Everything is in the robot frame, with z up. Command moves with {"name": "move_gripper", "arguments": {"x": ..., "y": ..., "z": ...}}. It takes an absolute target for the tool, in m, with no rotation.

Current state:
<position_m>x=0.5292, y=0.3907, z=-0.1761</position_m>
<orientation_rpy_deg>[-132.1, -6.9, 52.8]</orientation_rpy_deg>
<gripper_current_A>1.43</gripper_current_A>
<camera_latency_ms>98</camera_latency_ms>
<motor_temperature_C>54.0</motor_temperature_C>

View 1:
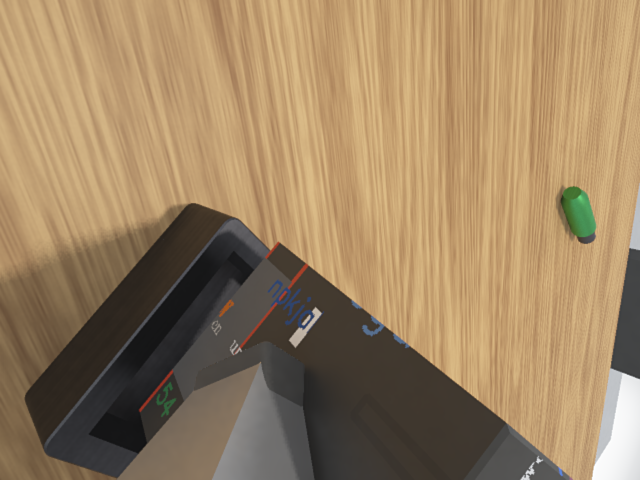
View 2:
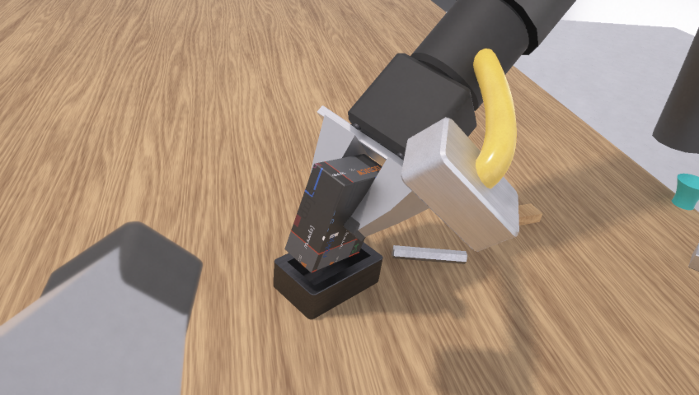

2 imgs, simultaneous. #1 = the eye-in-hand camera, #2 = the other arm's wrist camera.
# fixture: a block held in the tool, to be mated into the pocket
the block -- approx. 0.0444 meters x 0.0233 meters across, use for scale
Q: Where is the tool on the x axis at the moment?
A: 0.5292 m
